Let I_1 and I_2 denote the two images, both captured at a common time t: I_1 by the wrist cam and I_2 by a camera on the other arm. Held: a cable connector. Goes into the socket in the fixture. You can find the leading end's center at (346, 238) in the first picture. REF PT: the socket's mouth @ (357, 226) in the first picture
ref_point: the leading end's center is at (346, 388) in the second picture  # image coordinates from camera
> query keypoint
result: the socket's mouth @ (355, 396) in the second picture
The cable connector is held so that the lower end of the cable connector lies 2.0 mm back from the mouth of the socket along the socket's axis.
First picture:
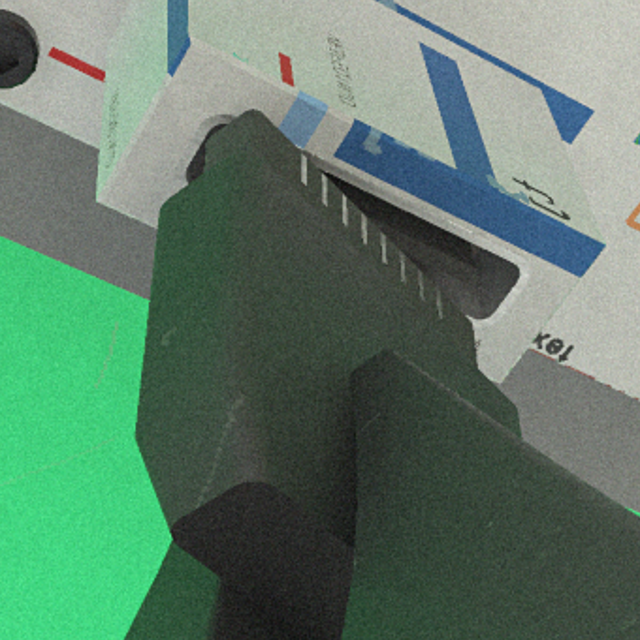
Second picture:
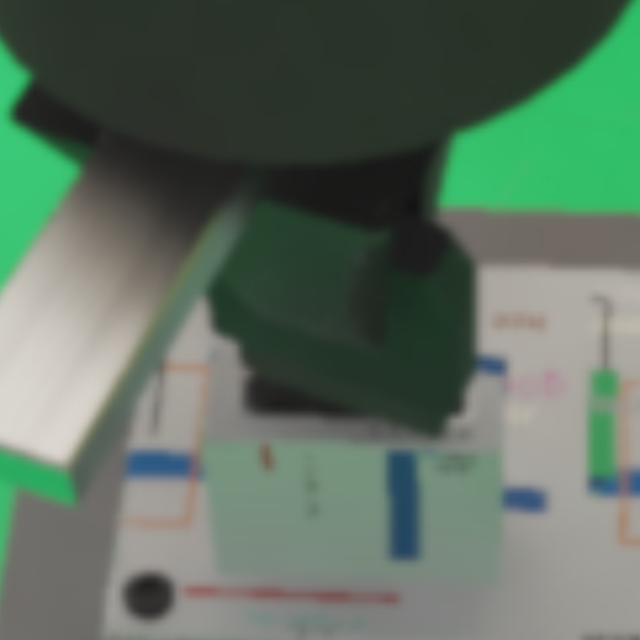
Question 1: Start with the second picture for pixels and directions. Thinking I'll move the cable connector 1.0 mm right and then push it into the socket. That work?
Not yet. Tilt the cable connector's back end 7.9° away from the camera, pivoting on its leading end. Roll it 20.0° counterclockwise, as seen from its back end. Then make that move, and slide it straight in.
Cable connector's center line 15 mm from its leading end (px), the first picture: (350, 370)
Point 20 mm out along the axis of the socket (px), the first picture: (385, 376)
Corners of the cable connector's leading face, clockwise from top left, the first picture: (201, 141), (254, 102), (477, 325), (426, 356)
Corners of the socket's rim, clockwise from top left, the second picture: (244, 373), (468, 382), (466, 419), (240, 411)
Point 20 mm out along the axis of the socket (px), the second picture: (350, 289)
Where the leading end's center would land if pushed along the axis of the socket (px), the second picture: (346, 398)
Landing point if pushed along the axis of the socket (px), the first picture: (344, 225)
